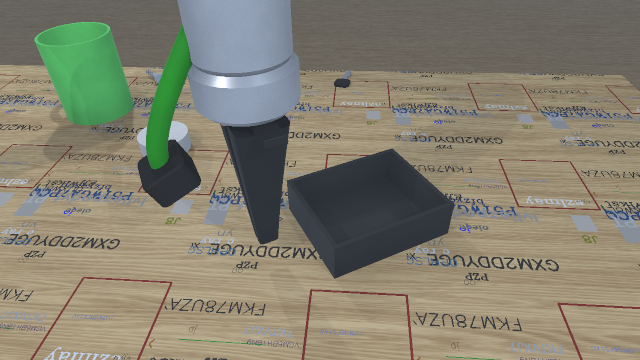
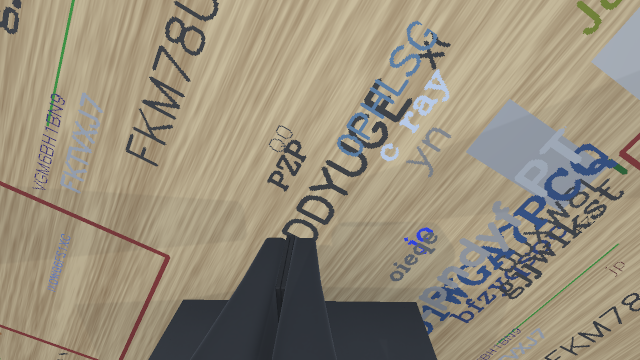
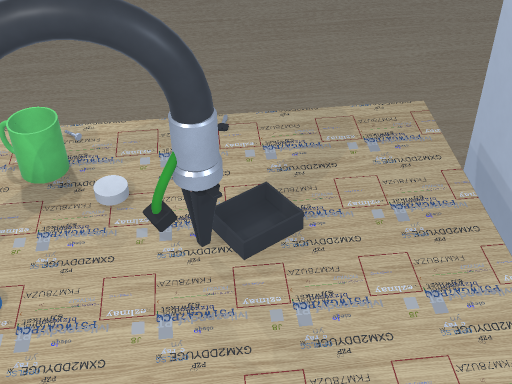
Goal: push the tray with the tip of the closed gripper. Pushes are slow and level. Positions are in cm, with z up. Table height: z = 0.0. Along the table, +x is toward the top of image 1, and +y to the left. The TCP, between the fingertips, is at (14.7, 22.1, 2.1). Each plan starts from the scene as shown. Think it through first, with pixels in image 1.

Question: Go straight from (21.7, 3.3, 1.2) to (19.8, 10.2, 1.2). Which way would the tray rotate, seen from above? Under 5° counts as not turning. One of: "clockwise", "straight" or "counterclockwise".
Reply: Center of mass: (366, 210)
Path: (464, 190) to (396, 204)
Looking along the push, its line passes 0.1 cm right of the center of mass.
That leaves almost no lever to turn it.
Answer: straight

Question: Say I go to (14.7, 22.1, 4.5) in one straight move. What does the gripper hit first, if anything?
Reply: Path of the gripper's tip: (266, 237) to (264, 217)
Height above the table: 2.1 cm to 4.5 cm
Nothing is in the way.
Answer: Nothing

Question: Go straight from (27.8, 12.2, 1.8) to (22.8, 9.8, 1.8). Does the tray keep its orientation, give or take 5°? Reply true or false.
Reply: Center of mass: (366, 210)
Path: (369, 152) to (397, 180)
Looking along the push, its line passes 4.8 cm left of the center of mass.
Pushing on the left turns it clockwise.
Answer: false

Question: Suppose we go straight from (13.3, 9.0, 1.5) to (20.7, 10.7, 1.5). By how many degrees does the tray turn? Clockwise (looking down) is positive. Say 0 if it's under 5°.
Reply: Center of mass: (366, 210)
Path: (423, 253) to (390, 196)
Looking along the push, its line passes 2.9 cm right of the center of mass.
Pushing on the right turns it counterclockwise.
Answer: -29

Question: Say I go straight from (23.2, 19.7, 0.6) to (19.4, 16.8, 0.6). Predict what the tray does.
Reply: Center of mass: (366, 210)
Path: (300, 188) to (329, 212)
Looking along the push, its line passes 2.4 cm right of the center of mass.
Pushing on the right turns it counterclockwise.
Answer: It slides, and turns counterclockwise by about 15° (seen from above).

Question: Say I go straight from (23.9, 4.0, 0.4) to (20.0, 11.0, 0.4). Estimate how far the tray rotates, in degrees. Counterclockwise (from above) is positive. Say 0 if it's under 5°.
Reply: Center of mass: (366, 210)
Path: (451, 183) to (387, 209)
Looking along the push, its line passes 0.1 cm left of the center of mass.
That leaves almost no lever to turn it.
Answer: 0

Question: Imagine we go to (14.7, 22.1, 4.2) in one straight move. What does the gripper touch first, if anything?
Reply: Path of the gripper's tip: (266, 237) to (264, 219)
Height above the table: 2.1 cm to 4.2 cm
Nothing is in the way.
Answer: Nothing
